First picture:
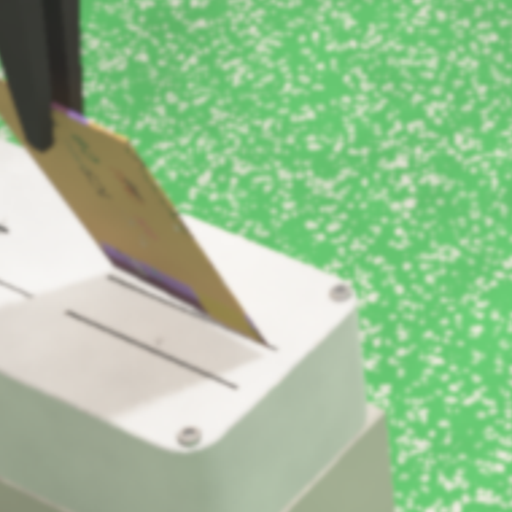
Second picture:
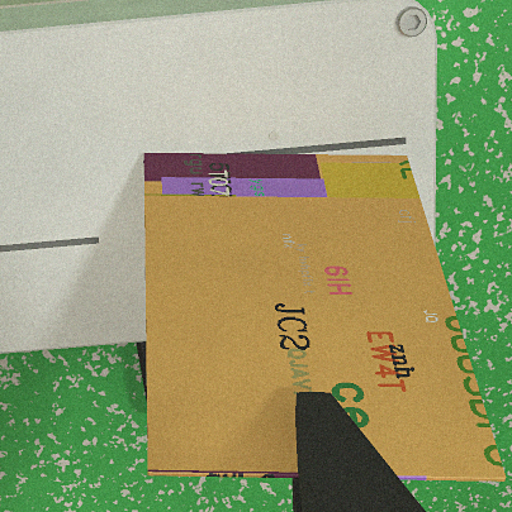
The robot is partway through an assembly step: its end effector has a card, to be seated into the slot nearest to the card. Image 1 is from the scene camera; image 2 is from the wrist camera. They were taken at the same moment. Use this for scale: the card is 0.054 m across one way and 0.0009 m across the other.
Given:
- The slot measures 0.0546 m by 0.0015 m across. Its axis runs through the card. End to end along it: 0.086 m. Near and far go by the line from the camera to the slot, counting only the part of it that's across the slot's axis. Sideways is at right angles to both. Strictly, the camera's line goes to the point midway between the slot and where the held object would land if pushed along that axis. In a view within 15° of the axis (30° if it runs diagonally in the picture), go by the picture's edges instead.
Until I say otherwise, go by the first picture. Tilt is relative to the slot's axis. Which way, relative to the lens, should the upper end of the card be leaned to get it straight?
Away from the lens
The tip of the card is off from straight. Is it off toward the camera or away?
away
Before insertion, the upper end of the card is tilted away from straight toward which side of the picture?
Left
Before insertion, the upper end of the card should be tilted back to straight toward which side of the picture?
Right
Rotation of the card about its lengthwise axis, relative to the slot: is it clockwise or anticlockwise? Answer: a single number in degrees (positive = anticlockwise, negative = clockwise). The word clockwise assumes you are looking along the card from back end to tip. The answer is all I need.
-5.3
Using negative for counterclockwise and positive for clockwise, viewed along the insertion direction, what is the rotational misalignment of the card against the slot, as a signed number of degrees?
+5.3°
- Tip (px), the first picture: (189, 305)
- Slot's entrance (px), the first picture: (191, 312)
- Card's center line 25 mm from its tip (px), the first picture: (149, 250)
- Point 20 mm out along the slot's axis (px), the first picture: (181, 250)
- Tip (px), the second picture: (274, 155)
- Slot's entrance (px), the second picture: (274, 152)
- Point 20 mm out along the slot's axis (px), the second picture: (289, 177)
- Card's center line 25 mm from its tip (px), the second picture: (286, 229)
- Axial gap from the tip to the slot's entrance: 0.0023 m
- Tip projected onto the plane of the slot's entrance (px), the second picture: (273, 152)
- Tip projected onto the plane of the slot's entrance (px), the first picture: (190, 312)
